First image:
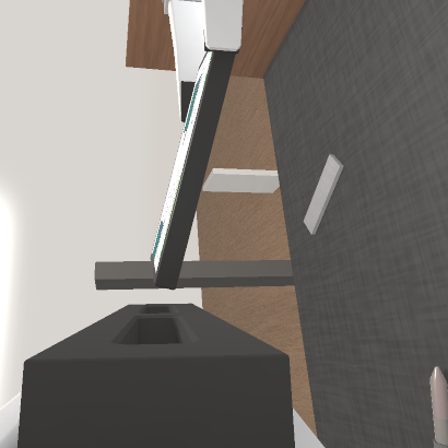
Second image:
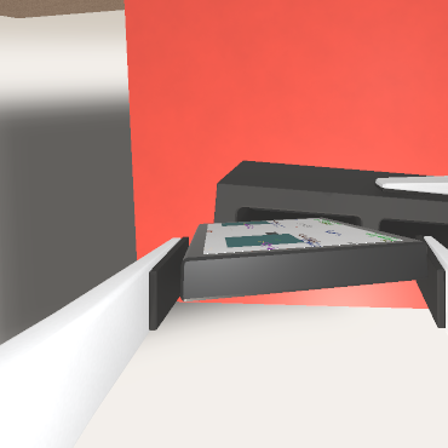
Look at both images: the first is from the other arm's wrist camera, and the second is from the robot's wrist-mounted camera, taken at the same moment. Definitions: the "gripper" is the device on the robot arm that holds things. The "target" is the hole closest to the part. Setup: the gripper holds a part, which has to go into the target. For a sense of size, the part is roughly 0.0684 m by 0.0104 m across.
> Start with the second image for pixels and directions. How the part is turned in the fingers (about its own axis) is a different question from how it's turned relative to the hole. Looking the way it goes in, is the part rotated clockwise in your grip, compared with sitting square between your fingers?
No
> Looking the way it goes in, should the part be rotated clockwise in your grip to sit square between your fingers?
Yes
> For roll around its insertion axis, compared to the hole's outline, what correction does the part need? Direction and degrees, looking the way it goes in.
Clockwise 5°
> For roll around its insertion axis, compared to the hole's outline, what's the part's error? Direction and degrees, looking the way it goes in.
Counterclockwise 5°
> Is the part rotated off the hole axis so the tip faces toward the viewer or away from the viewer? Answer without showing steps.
Away
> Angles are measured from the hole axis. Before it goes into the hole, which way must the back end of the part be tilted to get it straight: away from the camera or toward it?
The back end must be tilted 17° away from the camera.
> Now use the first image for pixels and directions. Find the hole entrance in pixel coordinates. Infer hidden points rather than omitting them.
(158,308)
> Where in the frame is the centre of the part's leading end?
(160,272)
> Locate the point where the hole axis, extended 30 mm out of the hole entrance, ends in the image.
(159,245)
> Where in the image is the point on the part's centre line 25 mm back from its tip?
(172,227)
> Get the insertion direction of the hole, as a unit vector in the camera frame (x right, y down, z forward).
[0.01, 0.97, -0.23]
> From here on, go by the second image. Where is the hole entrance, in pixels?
(298,224)
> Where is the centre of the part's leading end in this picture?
(263,230)
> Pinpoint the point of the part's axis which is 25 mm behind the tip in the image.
(269,234)
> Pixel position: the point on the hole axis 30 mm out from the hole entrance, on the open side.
(295,243)
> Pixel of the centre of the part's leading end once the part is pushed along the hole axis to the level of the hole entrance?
(267,220)
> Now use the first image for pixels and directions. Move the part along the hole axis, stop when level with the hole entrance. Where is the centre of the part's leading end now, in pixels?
(160,306)
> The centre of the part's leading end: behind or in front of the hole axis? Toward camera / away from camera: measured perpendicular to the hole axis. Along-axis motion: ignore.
Behind
